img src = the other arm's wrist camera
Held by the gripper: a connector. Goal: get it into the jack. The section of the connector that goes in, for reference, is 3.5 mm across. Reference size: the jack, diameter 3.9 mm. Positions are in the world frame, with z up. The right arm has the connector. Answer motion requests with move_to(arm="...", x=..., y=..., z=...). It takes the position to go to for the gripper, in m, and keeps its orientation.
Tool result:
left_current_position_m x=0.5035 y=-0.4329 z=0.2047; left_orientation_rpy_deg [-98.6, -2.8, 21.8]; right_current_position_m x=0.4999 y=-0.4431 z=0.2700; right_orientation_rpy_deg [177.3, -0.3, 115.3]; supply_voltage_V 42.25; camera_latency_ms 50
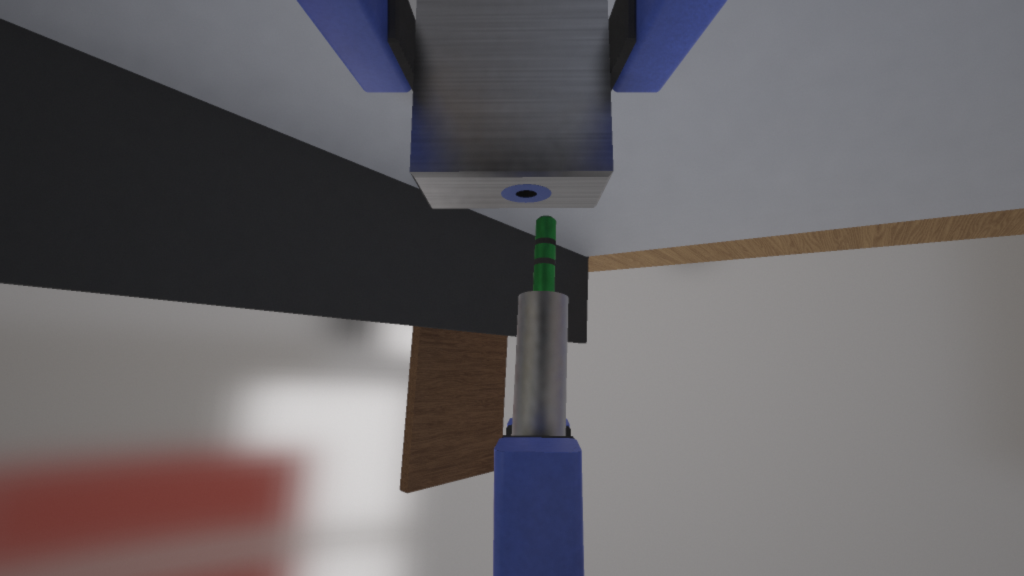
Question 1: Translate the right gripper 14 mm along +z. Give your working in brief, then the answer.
Now at x=0.4999 y=-0.4431 z=0.2700
Move by x=0.0000 y=0.0000 z=0.0140
x: 0.4999 + 0.0000 = 0.4999
y: -0.4431 + 0.0000 = -0.4431
z: 0.2700 + 0.0140 = 0.2840
=> move_to(arm="right", x=0.4999, y=-0.4431, z=0.2840)
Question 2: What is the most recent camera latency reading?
50 ms
